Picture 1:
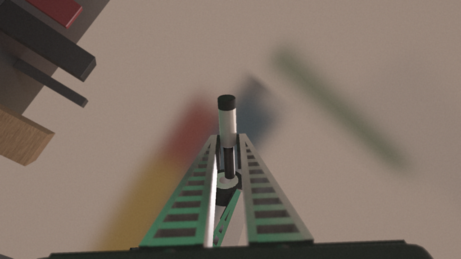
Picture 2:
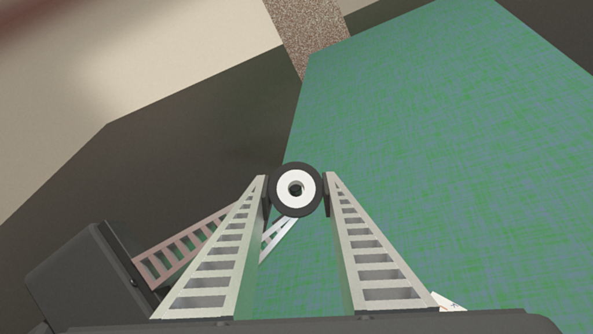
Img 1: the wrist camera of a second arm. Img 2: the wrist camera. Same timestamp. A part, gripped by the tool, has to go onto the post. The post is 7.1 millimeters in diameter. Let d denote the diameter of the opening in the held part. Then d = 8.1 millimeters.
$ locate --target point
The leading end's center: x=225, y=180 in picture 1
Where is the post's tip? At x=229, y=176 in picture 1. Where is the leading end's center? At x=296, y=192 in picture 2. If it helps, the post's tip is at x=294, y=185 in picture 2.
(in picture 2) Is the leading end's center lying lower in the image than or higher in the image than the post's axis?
Lower
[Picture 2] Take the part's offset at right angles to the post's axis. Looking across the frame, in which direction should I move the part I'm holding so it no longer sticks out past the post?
To the left.
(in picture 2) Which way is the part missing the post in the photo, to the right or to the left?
It's missing it to the right.
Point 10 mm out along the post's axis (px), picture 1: x=230, y=188
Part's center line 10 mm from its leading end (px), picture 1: x=225, y=191
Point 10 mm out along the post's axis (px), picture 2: x=293, y=182
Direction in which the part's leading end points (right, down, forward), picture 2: [-0.01, 0.20, 0.98]
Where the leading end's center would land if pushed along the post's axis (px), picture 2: x=296, y=192
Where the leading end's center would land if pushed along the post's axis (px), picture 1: x=225, y=178
